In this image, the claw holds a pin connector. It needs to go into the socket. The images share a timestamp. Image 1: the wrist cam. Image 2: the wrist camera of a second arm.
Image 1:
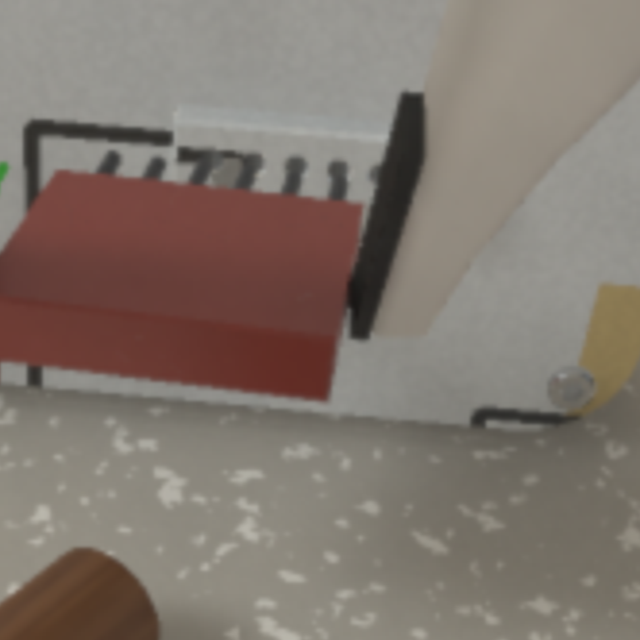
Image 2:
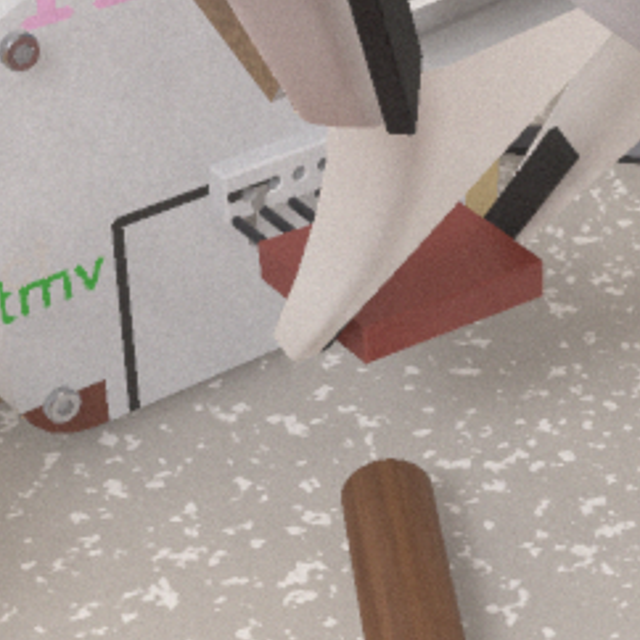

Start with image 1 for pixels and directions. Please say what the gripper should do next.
Tilt the pin connector's rear end 6° right and 4° to the far side, pivoting on its tip. Shift the pin connector 7.2 mm right and 3.4 mm to the far side. Then push it straight in.
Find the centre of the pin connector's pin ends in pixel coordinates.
(225, 171)
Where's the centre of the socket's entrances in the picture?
(317, 169)
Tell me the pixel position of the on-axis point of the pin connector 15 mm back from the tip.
(192, 250)
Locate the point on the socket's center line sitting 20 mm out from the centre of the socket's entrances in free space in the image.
(314, 291)
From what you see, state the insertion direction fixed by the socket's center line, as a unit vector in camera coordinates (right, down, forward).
[0.08, -0.63, 0.77]
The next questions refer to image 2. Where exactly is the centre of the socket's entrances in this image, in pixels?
(312, 169)
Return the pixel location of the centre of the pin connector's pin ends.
(306, 197)
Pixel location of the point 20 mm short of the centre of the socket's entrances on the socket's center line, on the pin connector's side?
(421, 245)
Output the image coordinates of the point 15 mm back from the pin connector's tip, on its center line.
(379, 253)
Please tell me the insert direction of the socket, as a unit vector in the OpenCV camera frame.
[-0.71, -0.49, 0.50]
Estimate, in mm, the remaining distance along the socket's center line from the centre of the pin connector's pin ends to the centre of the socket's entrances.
8.9 mm
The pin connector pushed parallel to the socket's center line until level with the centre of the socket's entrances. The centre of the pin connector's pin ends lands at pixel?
(259, 164)
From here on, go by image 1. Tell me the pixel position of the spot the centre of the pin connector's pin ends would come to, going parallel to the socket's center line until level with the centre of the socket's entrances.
(232, 123)
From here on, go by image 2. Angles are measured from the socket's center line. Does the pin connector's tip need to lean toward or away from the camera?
It needs to lean toward the camera.
